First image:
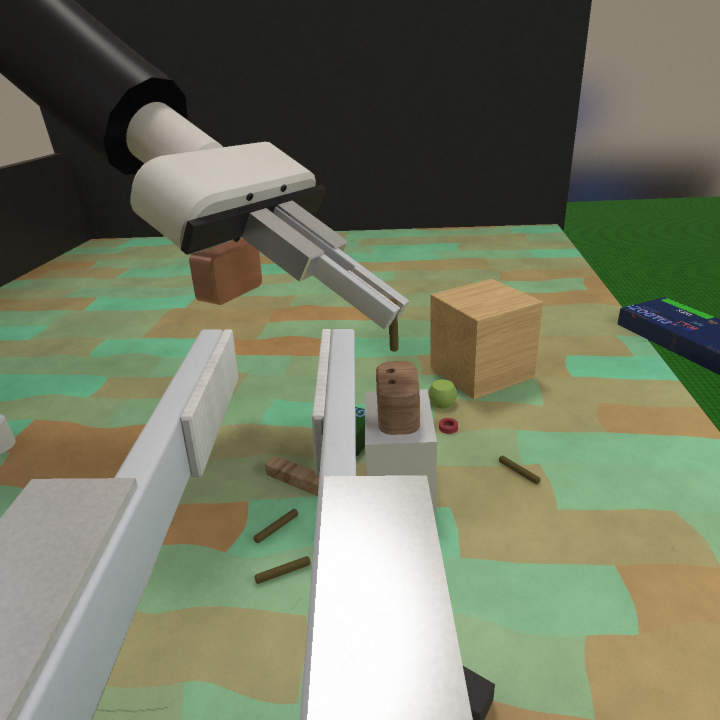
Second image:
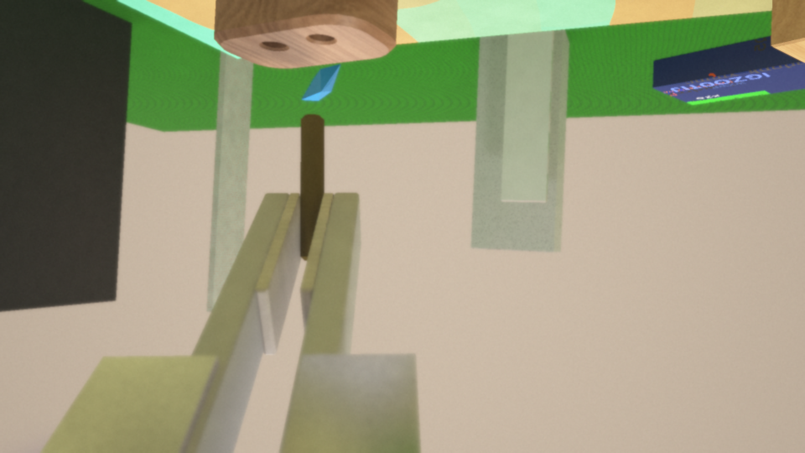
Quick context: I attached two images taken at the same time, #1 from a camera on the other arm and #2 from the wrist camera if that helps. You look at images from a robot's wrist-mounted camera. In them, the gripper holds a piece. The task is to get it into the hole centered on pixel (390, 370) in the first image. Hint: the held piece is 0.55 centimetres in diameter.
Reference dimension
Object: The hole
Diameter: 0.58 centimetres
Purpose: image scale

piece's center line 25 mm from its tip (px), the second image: [312, 222]
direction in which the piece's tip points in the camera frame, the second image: [-0.01, -1.00, 0.05]
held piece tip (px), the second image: [312, 115]
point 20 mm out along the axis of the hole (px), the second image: [317, 127]
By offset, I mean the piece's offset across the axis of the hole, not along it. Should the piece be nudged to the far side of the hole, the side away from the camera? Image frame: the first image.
Yes
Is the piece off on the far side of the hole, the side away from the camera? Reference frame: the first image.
No
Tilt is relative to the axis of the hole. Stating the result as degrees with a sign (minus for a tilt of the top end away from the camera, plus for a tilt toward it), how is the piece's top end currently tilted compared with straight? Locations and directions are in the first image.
-3°
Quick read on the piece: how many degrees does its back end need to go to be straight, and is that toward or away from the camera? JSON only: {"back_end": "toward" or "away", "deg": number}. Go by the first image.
{"back_end": "toward", "deg": 3}
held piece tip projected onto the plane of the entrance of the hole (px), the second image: [316, 45]
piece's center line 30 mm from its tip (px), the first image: [392, 305]
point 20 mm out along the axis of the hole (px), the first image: [389, 343]
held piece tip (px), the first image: [394, 350]
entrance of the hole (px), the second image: [321, 39]
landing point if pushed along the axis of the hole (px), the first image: [395, 373]
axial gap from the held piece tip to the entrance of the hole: 16.5 mm
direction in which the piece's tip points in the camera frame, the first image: [0.06, 0.90, 0.43]
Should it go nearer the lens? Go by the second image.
Yes
